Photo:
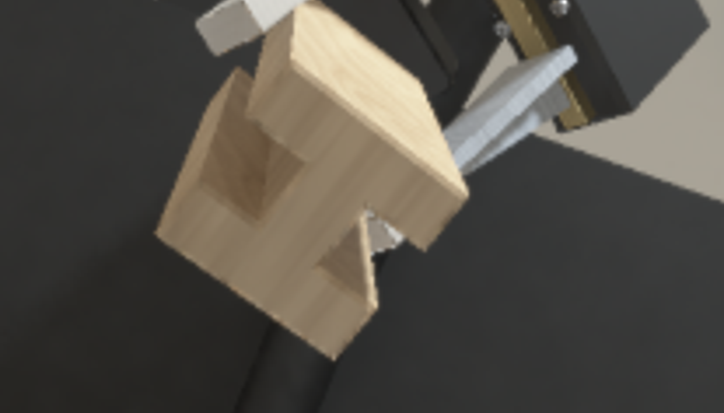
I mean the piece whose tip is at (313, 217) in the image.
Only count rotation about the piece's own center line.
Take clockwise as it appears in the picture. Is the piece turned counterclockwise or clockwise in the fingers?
Counterclockwise
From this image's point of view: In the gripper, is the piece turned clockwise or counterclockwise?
Counterclockwise
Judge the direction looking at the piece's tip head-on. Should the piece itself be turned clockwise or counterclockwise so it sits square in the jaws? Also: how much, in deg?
21° clockwise
